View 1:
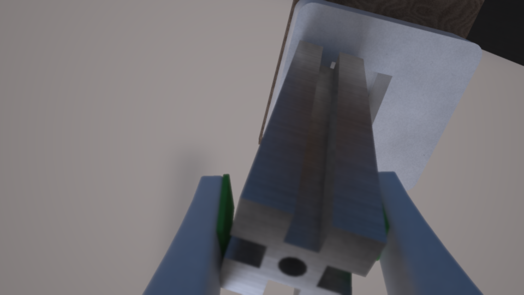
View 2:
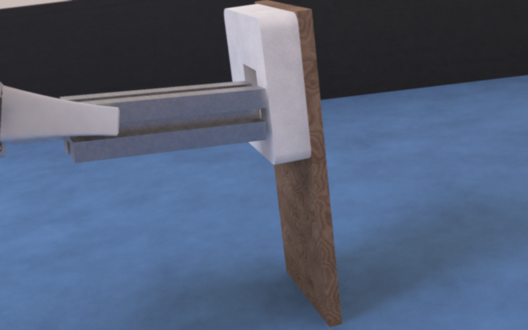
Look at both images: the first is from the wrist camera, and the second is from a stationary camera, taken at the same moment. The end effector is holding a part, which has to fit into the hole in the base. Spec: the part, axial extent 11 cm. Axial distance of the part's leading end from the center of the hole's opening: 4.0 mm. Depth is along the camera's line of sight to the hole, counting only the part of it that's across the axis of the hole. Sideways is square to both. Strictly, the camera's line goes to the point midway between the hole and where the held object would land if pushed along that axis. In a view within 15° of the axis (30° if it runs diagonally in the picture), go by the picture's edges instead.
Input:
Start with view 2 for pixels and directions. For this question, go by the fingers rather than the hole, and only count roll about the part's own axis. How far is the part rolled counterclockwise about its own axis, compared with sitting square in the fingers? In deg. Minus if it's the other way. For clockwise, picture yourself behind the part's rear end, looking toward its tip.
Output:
-15.5
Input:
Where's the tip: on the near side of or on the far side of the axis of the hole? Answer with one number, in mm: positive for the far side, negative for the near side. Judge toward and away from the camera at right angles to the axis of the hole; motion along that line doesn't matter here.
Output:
-16.8
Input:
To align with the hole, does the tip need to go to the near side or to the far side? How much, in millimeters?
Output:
far side, 16.8 mm
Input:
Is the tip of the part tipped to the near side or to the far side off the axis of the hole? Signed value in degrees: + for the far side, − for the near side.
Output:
10.1
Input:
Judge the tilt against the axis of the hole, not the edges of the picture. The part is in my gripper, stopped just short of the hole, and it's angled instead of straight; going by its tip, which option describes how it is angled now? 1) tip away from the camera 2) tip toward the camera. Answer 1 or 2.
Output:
1
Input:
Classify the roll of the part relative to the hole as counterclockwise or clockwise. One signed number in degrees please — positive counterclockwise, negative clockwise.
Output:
-0.8
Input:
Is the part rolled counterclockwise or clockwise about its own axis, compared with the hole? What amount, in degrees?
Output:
clockwise, 0.8 degrees
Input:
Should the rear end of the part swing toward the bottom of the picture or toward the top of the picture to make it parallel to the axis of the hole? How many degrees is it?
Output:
down, 3.9 degrees
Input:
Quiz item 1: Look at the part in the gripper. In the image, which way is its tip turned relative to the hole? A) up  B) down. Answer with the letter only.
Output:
B
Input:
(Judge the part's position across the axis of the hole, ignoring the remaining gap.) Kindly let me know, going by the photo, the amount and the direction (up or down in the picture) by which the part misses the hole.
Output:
Down, 11.0 mm
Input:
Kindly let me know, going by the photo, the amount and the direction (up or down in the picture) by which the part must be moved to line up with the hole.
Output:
Up, 11.0 mm
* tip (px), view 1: (321, 79)
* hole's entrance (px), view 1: (351, 98)
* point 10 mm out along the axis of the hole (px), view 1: (356, 105)
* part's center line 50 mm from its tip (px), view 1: (313, 131)
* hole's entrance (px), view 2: (252, 91)
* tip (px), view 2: (255, 109)
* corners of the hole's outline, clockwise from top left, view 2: (243, 63), (255, 70), (261, 121), (249, 111)
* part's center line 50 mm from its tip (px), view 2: (174, 118)
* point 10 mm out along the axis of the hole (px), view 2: (236, 94)
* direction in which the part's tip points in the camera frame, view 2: [0.91, -0.12, 0.40]
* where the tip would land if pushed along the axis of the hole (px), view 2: (261, 108)
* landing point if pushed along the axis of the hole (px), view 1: (320, 76)
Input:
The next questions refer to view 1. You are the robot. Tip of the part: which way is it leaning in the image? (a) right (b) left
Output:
a
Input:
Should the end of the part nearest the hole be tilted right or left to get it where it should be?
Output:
left
